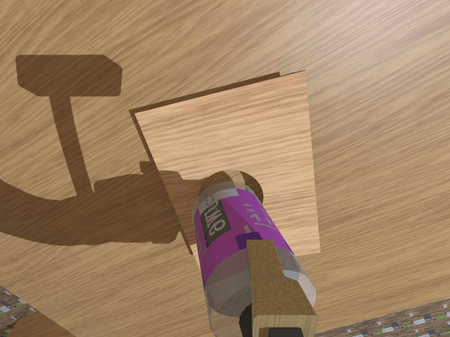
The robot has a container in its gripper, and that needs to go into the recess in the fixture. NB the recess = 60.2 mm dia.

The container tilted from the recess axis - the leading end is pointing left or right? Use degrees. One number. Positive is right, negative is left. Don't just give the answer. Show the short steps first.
Leading end at [225, 209]
50 mm back along its center line: [241, 250]
If it were straight, that would be at [224, 253]
The difference has a component of 16.7 px right
At about 1.44 px/mm, that's 16.7 / 1.44 = 11.6 mm
Its tail end leans asin(11.6 / 50) = 13° that way, so its leading end points left
Answer: -13

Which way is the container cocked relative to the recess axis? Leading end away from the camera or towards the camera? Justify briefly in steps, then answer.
Leading end at [225, 209]
50 mm back along its center line: [241, 250]
If it were straight, that would be at [224, 253]
The difference has a component of 2.2 px towards the camera
At about 1.04 px/mm, that's 2.2 / 1.04 = 2.1 mm
Its tail end leans asin(2.1 / 50) = 2° that way, so its leading end points away from the camera
Answer: away

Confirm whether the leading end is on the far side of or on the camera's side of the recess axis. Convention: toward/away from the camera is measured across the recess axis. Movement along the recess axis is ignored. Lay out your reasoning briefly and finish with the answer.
Leading end at [225, 209], recess at [230, 198]
Gap along the axis ≈ 12.9 mm
Pushed straight in, it lands at [225, 201]
Its miss has a component of 2.7 px away from the camera
Scale that way ≈ 0.89 px/mm
Offset = 2.7 / 0.89 = 3.0 mm
Answer: far side

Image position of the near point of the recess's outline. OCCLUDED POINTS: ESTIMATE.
[231, 169]

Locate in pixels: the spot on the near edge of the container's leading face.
[225, 182]

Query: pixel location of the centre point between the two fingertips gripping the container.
[256, 286]

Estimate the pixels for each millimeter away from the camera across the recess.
0.9

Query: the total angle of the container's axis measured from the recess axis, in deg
14 degrees
